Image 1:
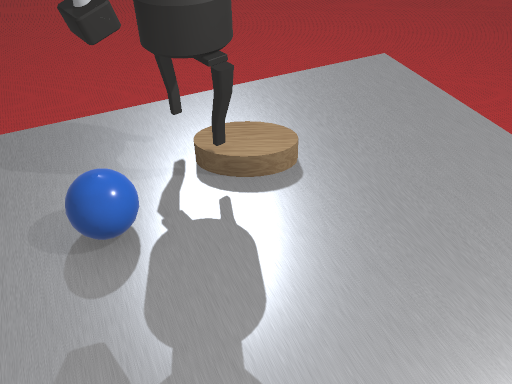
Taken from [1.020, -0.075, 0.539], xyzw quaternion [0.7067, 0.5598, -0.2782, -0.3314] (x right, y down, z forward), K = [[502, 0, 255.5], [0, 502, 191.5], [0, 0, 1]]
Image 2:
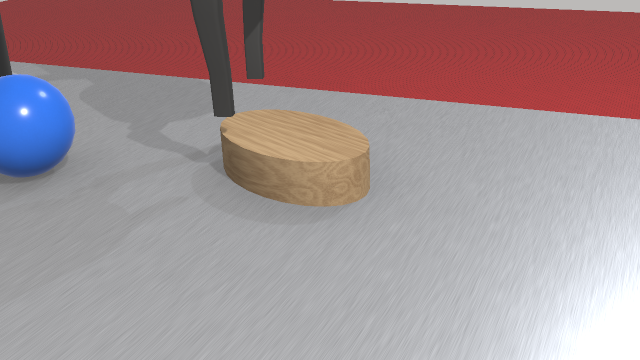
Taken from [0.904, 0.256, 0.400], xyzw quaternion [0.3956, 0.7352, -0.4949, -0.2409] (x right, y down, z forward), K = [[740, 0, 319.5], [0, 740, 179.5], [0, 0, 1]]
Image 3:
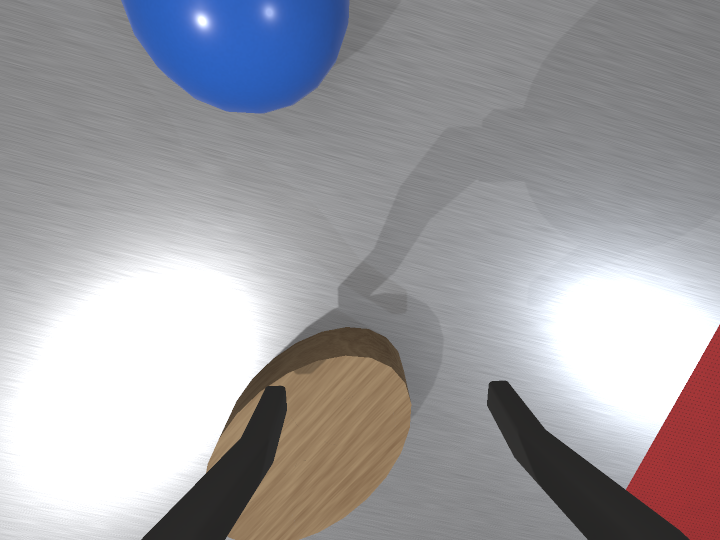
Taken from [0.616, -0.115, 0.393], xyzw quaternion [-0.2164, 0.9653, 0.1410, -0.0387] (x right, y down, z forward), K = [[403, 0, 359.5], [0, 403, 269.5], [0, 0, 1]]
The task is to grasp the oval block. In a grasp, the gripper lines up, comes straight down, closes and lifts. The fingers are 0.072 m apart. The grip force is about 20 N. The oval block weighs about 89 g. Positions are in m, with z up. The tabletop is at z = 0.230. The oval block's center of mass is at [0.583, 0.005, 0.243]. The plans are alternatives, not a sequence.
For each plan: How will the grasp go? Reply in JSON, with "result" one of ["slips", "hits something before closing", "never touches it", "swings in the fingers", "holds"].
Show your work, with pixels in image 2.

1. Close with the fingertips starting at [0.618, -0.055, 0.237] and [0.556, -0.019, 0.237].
Open fingertips: [177, 163] and [287, 141]
Their height above the table: 0.007 m
Way in: a finger hits the oval block at [299, 114].
Answer: {"result": "hits something before closing"}

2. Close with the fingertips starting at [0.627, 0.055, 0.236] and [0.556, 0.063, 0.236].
Open fingertips: [319, 210] and [401, 167]
Their height above the table: 0.006 m
Way in: clear.
The fingers overlap it by 0.020 m from their tips.
They meet a corner or a slope.
That's too steep for friction to hold.
Answer: {"result": "slips"}

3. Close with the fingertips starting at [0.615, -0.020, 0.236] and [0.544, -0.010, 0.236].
Open fingertips: [224, 174] and [310, 140]
Their height above the table: 0.006 m
Way in: clear.
The fingers overlap it by 0.020 m from their tips.
Width at the pads: 0.063 m
Once gripped, the pads press on it about 10° from head-on.
Weight: about 89 g
Center of mass: [292, 153], 0.021 m horizontally from the middle of where it's gripped
The pads can hold that.
Answer: {"result": "holds"}

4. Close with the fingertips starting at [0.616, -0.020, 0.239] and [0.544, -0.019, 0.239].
Open fingertips: [223, 171] and [299, 134]
Their height above the table: 0.009 m
Way in: clear.
The fingers overlap it by 0.017 m from their tips.
Width at the pads: 0.062 m
Once gripped, the pads press on it about 15° from head-on.
Weight: about 89 g
Center of mass: [292, 153], 0.025 m horizontally from the middle of where it's gripped
The pads can hold that.
Answer: {"result": "holds"}
